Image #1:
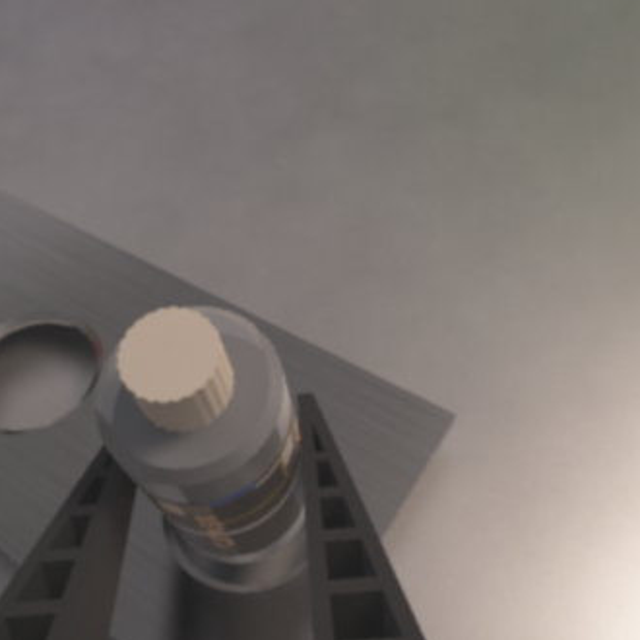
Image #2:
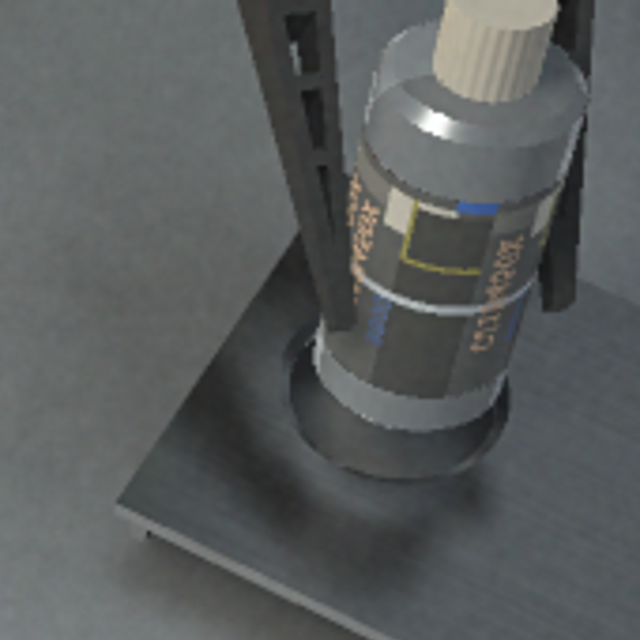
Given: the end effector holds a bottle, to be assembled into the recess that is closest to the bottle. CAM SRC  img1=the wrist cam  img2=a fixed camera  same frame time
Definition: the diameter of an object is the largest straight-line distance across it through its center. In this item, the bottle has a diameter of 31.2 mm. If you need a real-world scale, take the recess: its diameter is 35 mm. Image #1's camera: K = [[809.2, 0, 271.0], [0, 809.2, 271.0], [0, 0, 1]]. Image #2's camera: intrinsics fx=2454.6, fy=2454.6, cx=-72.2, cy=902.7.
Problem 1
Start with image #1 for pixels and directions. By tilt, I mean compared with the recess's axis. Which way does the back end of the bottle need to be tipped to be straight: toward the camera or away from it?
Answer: The back end needs to be tipped away from the camera.

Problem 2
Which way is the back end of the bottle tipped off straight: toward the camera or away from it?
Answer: The back end is tipped toward the camera.

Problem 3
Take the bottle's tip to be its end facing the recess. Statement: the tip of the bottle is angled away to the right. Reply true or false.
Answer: true

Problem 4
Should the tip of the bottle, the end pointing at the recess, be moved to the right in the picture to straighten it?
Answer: No

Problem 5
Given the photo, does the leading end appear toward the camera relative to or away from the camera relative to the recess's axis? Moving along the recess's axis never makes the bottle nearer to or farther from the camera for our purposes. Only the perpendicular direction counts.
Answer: away

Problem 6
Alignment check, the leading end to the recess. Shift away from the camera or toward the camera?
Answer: toward
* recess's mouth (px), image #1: (247, 504)
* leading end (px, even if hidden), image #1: (241, 491)
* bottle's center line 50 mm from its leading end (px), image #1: (196, 405)
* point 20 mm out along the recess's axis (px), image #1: (236, 461)
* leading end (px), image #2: (405, 373)
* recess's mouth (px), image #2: (394, 388)
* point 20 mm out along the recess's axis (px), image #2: (418, 309)
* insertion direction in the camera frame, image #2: [-0.02, 0.44, 0.90]
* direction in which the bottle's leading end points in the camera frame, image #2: [-0.04, 0.59, 0.81]
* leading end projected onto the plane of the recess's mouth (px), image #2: (400, 391)
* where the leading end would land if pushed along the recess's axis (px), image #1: (243, 501)

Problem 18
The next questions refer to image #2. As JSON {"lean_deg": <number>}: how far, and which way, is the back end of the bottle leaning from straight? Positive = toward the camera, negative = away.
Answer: {"lean_deg": -9.7}

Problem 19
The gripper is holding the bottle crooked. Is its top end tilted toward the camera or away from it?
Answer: away
